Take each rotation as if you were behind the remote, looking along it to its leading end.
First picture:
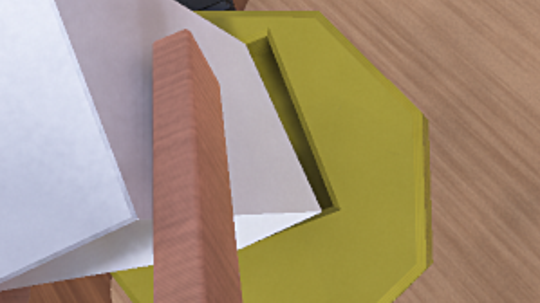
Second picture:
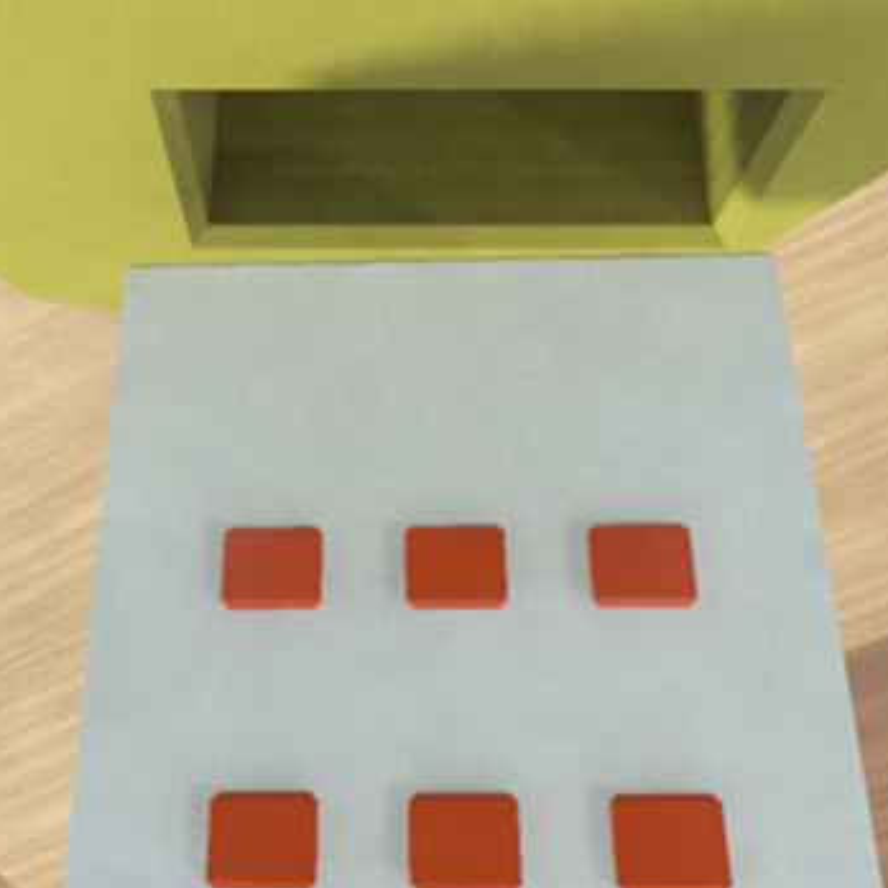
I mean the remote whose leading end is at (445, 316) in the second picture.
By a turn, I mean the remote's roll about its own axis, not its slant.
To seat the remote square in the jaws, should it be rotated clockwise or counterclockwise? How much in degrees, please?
clockwise, 4°
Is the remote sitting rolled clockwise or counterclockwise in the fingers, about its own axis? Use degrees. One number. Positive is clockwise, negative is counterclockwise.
-4
